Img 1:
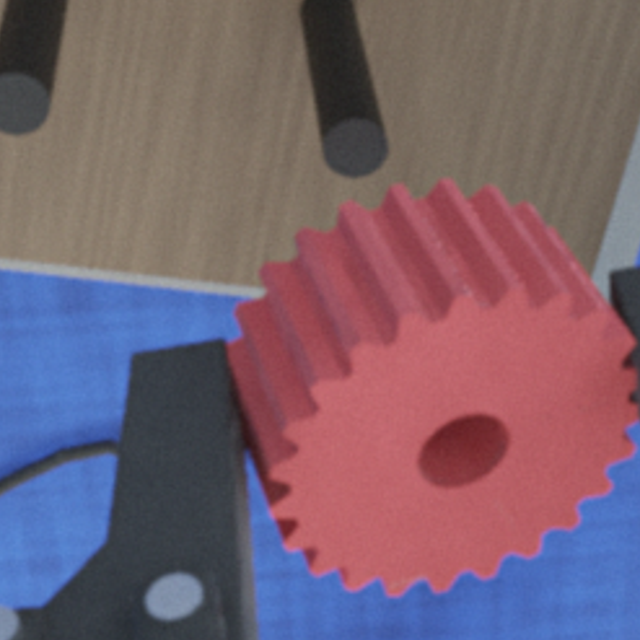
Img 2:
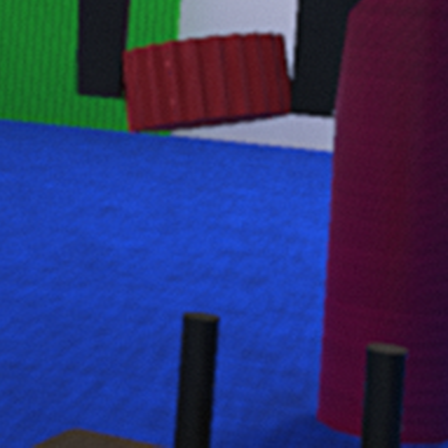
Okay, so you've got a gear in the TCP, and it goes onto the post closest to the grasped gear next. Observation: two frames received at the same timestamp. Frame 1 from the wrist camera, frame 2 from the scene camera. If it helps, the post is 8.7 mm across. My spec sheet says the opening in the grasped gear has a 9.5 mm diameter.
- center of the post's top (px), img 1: [355, 148]
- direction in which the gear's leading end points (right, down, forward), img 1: [-0.30, -0.54, 0.79]
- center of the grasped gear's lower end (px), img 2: [211, 122]
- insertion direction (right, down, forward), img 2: [-0.08, 1.00, -0.05]

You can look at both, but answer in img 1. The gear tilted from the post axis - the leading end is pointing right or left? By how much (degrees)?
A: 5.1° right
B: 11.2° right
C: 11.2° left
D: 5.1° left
C
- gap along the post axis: 44.3 mm

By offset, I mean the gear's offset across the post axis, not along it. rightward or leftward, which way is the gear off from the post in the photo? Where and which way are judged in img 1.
rightward

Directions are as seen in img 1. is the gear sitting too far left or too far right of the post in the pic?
too far right
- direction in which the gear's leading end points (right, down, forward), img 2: [0.10, 0.97, -0.21]

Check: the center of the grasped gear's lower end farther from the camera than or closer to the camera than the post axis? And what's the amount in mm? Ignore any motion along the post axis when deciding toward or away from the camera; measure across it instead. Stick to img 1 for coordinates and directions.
0.9 mm closer

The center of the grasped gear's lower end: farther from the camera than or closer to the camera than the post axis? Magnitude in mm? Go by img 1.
0.9 mm closer
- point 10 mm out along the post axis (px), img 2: [204, 271]
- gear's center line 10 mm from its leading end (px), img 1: [434, 396]
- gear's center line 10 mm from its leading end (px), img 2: [206, 79]
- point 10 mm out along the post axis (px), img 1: [363, 186]
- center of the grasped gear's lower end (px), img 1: [401, 334]
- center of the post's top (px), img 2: [201, 315]

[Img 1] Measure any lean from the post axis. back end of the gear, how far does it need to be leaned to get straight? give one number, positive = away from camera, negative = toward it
-8.3°

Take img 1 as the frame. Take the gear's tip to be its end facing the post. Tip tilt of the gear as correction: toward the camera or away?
As correction, the tip should be tilted 8.3° away from the camera.
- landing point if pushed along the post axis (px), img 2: [197, 316]
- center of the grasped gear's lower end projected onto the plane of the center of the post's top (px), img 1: [360, 141]

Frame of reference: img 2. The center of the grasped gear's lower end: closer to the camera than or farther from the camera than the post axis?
closer

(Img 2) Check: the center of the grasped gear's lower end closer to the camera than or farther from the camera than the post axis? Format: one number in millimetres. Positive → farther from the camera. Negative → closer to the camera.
-1.0
